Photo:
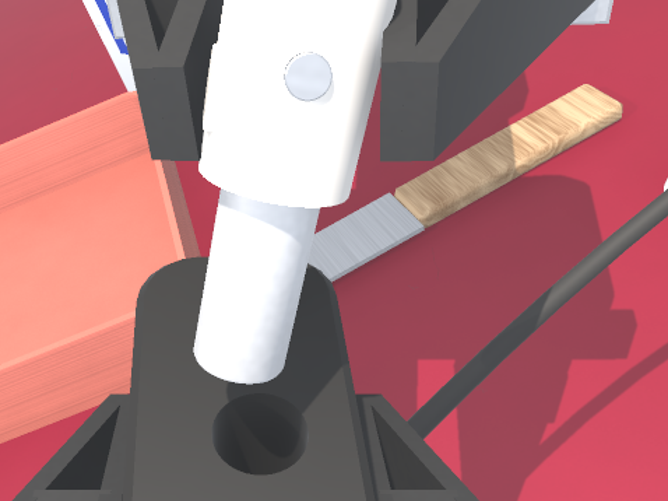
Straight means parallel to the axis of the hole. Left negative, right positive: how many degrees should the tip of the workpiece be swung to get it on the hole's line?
9°
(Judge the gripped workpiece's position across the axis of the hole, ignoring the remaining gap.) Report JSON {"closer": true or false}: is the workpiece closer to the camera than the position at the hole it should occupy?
{"closer": false}
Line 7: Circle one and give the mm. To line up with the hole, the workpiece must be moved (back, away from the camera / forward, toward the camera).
Forward, toward the camera, 1 mm
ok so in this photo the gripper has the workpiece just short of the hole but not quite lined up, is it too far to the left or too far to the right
too far to the left
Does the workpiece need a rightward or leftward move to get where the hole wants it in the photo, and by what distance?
Rightward, 2 mm
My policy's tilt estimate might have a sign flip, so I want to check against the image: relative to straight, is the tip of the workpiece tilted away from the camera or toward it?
The tip is tilted toward the camera.
